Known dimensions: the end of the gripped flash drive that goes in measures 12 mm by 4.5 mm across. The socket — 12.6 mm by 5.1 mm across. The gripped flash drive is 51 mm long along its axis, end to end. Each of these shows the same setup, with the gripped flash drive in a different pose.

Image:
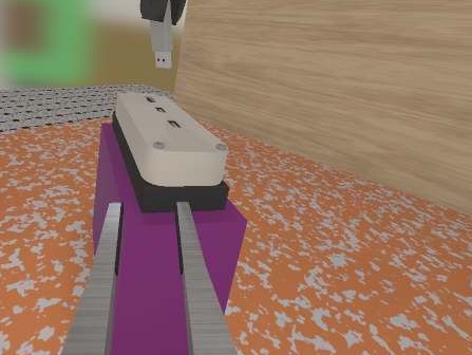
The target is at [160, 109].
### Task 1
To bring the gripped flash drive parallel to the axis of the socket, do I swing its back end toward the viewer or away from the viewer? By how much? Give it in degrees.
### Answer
away, 6 degrees

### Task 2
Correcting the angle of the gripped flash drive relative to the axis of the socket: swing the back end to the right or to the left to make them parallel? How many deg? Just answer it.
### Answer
right, 12 degrees

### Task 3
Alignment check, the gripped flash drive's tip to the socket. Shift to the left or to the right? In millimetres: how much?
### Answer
right, 1.8 mm
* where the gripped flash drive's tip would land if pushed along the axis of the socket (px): [158, 107]
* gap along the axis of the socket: 30.4 mm

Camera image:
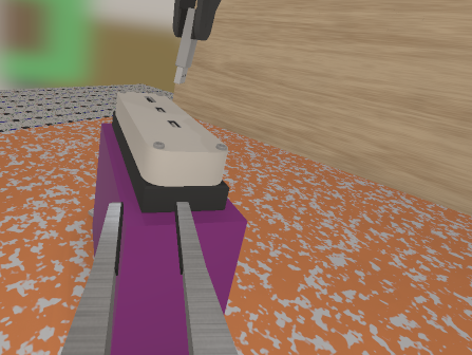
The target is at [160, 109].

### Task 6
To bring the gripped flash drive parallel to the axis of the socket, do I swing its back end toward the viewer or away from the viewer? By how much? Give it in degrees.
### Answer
away, 1 degree

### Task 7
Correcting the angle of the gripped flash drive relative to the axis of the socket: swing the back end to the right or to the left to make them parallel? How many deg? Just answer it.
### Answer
left, 5 degrees

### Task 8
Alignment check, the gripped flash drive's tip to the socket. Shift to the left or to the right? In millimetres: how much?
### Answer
left, 10.8 mm
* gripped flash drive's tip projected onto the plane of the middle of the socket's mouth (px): [174, 110]
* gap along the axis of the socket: 21.4 mm

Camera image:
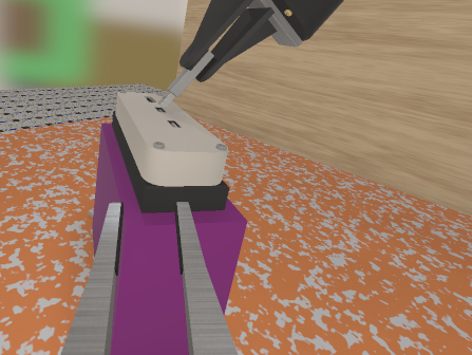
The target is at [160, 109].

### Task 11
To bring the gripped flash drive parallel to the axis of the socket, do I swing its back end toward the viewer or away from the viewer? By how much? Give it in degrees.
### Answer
toward, 11 degrees

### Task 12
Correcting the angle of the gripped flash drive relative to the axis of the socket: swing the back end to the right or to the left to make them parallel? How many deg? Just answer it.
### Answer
left, 33 degrees

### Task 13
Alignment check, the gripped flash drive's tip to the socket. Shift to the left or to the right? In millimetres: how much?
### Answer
left, 0.1 mm
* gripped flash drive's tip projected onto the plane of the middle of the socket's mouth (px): [160, 110]
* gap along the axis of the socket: 3.4 mm

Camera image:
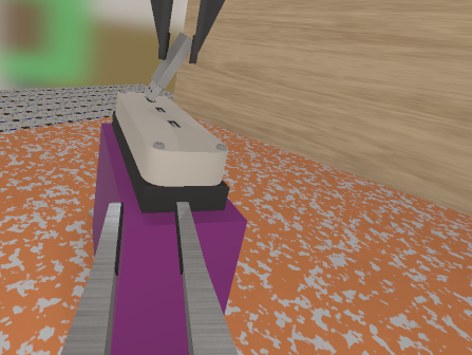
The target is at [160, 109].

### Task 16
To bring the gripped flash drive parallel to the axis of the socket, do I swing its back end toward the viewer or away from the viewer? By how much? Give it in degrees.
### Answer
away, 1 degree

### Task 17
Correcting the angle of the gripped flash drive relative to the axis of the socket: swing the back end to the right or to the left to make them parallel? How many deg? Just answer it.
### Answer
left, 25 degrees

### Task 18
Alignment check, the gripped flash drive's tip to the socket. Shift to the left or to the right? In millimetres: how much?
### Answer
right, 9.7 mm
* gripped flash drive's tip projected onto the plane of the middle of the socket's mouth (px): [147, 107]
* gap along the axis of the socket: 8.0 mm

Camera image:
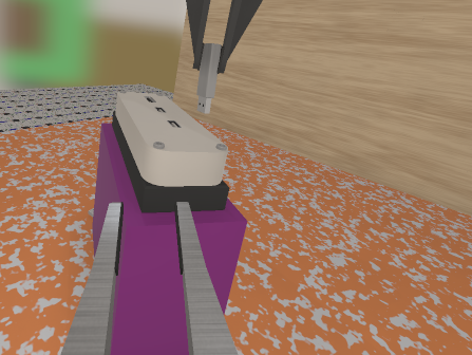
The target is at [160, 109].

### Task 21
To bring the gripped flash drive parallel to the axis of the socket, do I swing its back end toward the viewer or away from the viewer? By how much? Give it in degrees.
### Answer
toward, 4 degrees

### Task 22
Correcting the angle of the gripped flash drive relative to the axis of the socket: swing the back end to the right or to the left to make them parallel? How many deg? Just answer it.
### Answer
right, 3 degrees

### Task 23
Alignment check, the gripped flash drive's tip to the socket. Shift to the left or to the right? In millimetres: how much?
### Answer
left, 31.8 mm
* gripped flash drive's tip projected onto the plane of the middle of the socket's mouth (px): [202, 112]
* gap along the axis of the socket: 0.6 mm
